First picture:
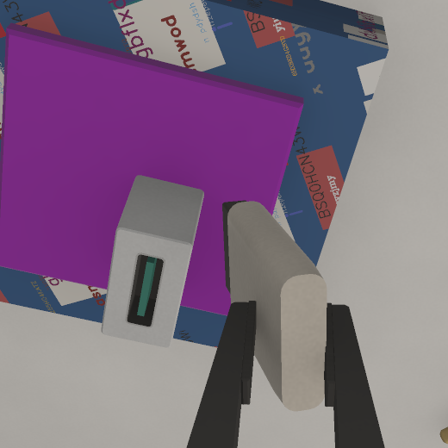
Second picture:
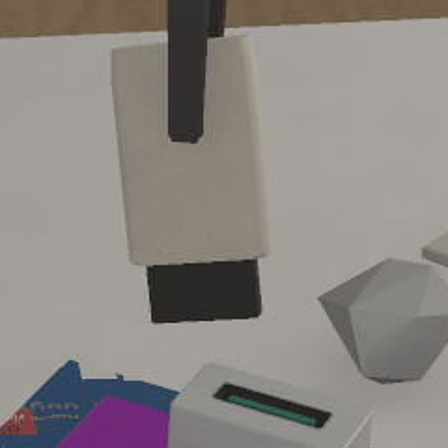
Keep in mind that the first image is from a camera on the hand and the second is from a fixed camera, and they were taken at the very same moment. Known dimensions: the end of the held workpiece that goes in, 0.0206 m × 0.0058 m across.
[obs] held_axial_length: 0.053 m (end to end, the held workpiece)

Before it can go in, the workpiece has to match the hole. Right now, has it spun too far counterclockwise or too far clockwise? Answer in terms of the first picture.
counterclockwise
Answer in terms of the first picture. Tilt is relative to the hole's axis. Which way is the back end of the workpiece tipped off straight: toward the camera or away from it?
The back end is tipped toward the camera.
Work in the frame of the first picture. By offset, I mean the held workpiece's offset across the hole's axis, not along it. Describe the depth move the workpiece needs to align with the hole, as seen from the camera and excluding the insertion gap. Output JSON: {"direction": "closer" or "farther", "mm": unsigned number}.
{"direction": "farther", "mm": 20.9}
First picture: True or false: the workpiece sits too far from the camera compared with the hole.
False
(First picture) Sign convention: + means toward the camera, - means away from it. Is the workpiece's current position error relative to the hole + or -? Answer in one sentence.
The error is +.
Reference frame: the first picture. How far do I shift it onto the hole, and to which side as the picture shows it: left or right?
18.5 mm to the left
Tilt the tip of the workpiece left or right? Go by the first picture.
Right
